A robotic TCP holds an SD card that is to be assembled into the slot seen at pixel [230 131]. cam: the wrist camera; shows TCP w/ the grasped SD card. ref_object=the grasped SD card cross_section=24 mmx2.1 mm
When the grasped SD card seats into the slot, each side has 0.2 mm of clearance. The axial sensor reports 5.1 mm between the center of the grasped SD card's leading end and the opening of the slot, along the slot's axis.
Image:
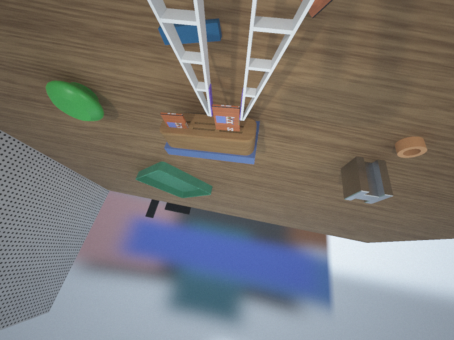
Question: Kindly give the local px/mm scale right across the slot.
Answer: 1.0
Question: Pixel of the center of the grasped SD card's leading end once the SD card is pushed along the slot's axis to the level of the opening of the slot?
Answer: [228, 132]
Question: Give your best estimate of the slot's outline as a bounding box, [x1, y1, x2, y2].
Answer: [219, 129, 242, 133]
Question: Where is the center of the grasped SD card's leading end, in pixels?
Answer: [227, 129]
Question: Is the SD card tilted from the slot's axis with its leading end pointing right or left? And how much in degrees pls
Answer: Left, 1°
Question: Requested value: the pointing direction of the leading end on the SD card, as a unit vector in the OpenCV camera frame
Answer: [0.07, 0.42, 0.90]
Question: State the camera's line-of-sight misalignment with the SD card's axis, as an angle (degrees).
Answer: 38°
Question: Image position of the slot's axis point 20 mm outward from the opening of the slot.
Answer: [229, 117]
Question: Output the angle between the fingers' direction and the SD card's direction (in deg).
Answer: 4°
